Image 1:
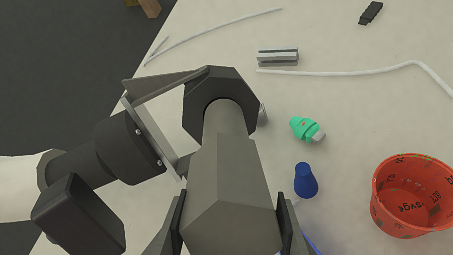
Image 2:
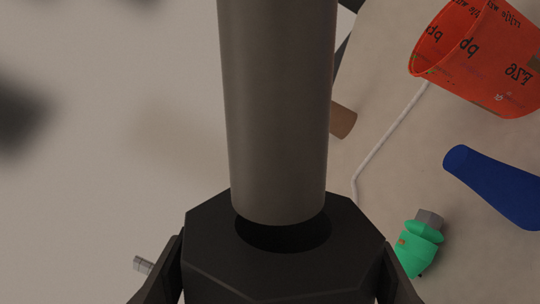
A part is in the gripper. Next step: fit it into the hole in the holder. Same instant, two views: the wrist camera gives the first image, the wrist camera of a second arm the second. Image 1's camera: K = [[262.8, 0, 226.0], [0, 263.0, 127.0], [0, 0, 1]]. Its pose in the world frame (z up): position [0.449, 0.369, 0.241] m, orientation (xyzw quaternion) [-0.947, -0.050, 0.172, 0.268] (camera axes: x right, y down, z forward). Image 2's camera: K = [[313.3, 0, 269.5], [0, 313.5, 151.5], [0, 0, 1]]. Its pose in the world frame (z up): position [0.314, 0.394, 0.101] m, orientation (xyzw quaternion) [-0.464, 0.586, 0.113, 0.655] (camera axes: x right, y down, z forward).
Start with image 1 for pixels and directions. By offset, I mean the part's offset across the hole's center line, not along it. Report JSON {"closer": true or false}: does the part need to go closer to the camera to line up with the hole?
{"closer": false}

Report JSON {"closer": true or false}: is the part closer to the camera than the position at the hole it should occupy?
{"closer": true}

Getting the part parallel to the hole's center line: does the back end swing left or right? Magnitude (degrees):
4° right

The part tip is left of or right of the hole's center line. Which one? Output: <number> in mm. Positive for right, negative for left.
0.7

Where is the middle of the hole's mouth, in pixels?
[222, 115]

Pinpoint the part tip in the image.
[223, 117]

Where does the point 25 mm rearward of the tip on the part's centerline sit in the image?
[224, 130]

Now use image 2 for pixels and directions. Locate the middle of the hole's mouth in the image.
[283, 222]

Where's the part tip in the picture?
[277, 196]

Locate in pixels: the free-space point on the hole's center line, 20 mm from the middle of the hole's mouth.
[285, 167]

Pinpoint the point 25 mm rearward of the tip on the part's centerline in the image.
[277, 125]

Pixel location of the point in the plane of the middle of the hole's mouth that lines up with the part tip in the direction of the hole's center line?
[277, 219]

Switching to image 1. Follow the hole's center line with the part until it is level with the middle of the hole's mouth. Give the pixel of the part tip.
[222, 112]

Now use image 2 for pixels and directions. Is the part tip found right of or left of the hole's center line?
left

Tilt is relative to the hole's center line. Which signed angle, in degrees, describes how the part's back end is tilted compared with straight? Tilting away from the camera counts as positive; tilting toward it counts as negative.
-4°
